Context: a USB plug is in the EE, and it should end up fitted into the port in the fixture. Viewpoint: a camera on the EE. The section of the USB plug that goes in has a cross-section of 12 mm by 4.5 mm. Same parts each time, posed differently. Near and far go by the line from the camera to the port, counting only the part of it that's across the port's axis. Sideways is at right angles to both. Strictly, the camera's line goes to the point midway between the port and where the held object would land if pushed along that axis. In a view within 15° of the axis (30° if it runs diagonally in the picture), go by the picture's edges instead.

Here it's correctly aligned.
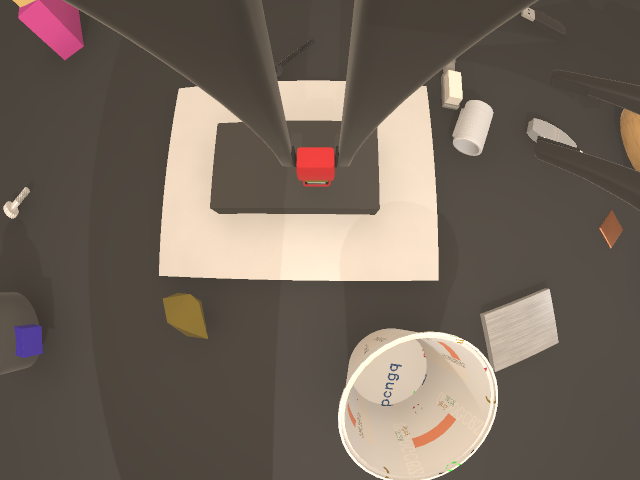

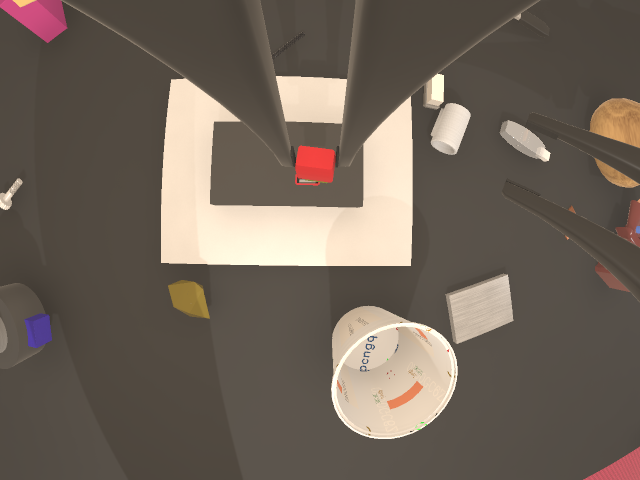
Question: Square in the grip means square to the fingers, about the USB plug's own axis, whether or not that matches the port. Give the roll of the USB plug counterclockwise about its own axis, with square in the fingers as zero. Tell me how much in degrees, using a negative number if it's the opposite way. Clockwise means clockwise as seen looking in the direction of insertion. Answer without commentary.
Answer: -8
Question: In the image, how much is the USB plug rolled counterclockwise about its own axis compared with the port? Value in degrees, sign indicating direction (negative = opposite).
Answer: -8
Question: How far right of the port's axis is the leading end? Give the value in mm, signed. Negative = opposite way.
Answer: 3.3
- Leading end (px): [316, 177]
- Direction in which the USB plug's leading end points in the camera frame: [0.01, 0.11, 0.99]

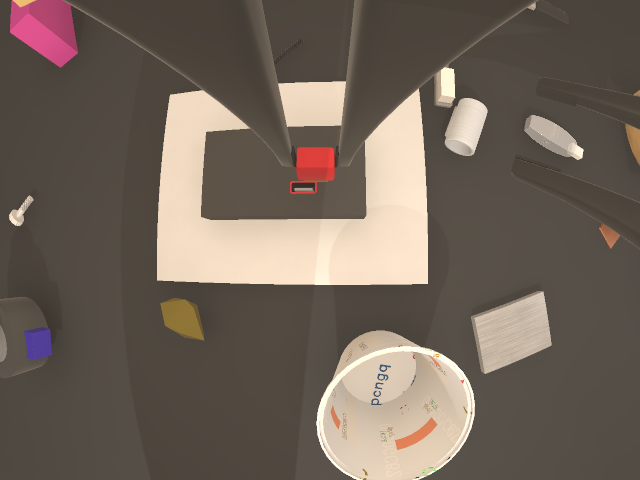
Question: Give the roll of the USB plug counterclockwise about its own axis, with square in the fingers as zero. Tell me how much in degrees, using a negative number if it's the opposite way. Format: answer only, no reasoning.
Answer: 0
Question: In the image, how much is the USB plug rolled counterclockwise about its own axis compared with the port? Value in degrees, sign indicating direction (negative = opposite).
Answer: 0
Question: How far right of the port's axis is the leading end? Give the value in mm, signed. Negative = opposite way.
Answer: 7.4
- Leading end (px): [316, 177]
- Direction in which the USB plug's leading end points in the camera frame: [0.01, 0.11, 0.99]

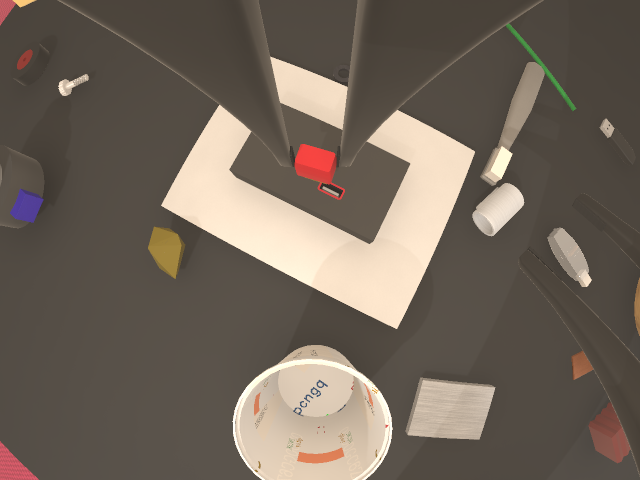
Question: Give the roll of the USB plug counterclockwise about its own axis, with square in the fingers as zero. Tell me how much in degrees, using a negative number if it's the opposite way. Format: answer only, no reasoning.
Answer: -17
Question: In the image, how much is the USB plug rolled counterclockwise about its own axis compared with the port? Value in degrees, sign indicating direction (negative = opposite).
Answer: 9
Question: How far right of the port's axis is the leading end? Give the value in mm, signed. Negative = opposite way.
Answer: -7.6
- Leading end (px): [317, 177]
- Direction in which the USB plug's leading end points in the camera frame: [0.02, 0.09, 1.00]

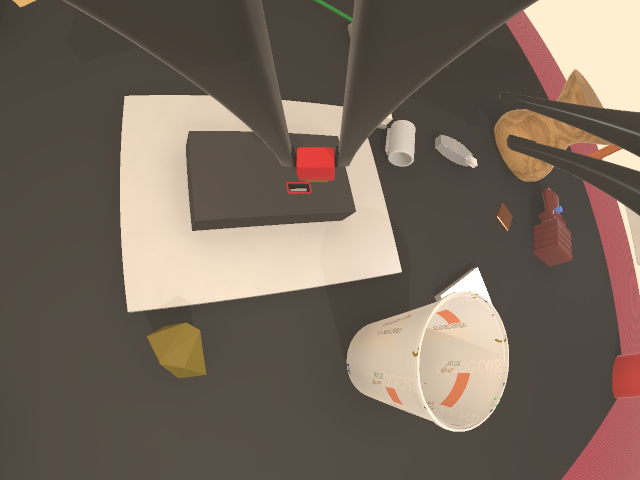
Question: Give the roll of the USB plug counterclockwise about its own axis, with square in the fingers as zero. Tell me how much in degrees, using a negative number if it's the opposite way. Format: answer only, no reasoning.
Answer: 0
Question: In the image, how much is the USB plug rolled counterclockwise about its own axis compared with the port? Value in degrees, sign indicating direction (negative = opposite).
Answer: -11
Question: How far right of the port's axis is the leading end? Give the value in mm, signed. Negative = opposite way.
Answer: 2.9
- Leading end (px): [316, 177]
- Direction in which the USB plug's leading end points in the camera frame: [0.01, 0.11, 0.99]

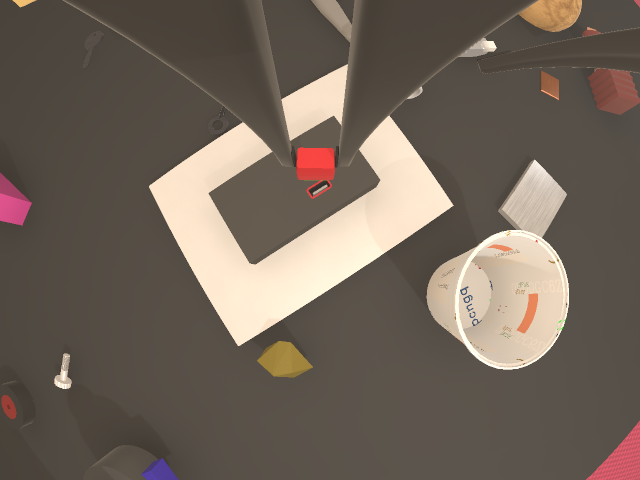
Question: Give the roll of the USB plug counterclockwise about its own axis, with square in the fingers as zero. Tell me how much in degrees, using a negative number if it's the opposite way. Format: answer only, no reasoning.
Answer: 0
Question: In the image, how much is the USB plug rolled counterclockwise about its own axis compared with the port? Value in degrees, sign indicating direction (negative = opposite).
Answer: -34
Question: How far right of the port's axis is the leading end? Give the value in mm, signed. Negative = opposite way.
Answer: -1.7
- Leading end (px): [315, 176]
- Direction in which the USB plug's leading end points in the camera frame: [-0.02, 0.08, 1.00]

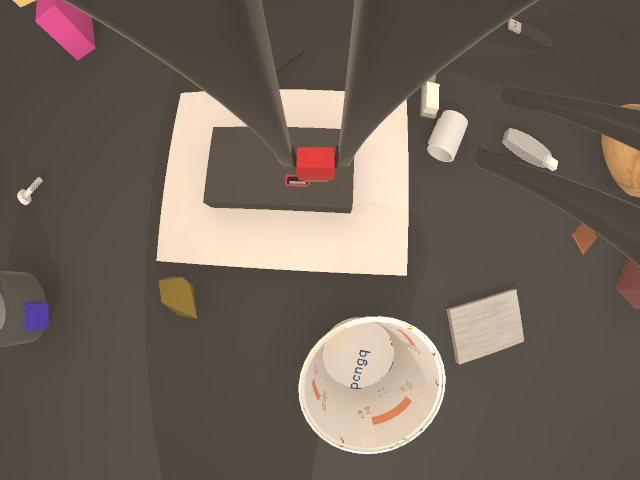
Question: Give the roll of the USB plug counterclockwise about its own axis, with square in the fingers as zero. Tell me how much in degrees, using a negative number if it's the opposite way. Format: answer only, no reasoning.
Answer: 0
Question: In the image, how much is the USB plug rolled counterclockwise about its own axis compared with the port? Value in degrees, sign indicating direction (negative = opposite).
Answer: 2
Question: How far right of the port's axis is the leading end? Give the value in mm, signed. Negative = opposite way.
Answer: 10.7
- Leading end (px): [316, 177]
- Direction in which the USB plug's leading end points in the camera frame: [0.01, 0.11, 0.99]
